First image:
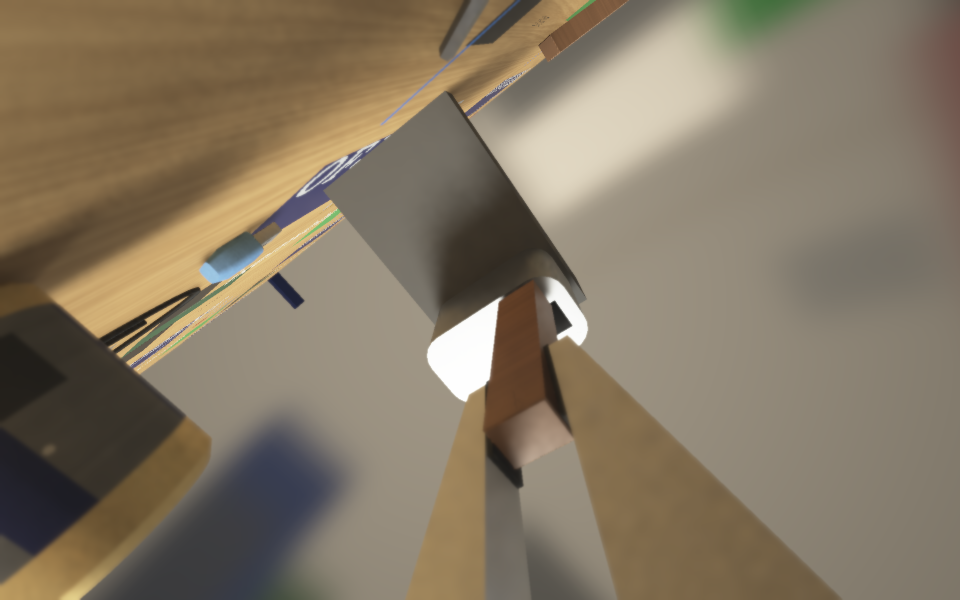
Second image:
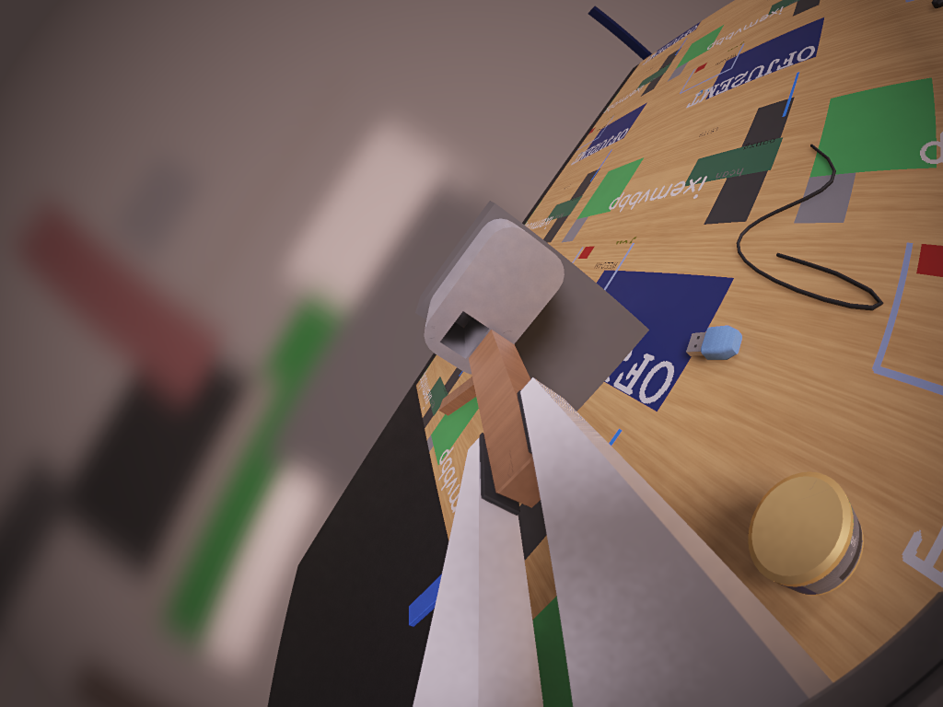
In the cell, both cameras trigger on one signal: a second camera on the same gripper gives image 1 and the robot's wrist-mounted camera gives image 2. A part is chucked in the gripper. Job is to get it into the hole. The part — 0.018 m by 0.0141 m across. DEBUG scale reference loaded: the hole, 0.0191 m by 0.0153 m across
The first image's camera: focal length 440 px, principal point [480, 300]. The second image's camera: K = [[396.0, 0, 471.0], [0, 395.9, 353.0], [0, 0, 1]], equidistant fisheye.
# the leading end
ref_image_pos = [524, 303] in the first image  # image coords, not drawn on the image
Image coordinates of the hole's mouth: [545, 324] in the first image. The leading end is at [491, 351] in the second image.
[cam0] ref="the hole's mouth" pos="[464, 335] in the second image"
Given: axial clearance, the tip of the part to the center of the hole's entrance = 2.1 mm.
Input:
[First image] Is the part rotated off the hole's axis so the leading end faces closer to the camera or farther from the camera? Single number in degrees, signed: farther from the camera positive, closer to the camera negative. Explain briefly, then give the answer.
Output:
If it were straight, the part would be seen about 23° from end-on
It's seen about 21° from end-on
Its back end leans 23 - 21 = 2° closer to the camera, so its leading end points farther from the camera
=> 2

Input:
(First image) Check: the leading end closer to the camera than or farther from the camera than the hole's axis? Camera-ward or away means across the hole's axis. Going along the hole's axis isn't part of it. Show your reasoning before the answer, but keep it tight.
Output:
The first image: leading end at [524, 303], hole at [545, 324]
The second image: leading end at [491, 351], hole at [464, 335]
Let g be the gap along the axis, d the offset away from the first image's camera, and s the offset to the right in the first image
s ≈ -7.1 mm
In the first image it looks -10.9 mm out along the axis: 0.44 g + 0.9 d + 0.04 s = -10.9
In the second image it looks 8.2 mm out along the axis: 0.37 g - 0.82 d + 0.44 s = 8.2
Solving: g = 2.1 mm, d = -12.8 mm
=> Closer

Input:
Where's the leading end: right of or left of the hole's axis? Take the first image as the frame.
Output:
Left
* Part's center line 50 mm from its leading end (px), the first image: [526, 357]
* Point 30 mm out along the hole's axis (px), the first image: [553, 358]
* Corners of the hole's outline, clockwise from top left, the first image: [518, 322], [554, 299], [573, 325], [536, 347]
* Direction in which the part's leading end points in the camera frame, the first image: [0.08, -0.35, 0.93]
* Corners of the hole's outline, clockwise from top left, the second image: [463, 310], [489, 328], [465, 358], [439, 342]
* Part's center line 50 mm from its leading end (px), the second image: [510, 408]
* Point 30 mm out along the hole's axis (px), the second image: [466, 362]
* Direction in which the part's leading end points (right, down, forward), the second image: [-0.10, -0.42, 0.90]
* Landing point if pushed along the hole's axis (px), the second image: [490, 349]
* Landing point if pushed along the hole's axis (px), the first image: [524, 301]
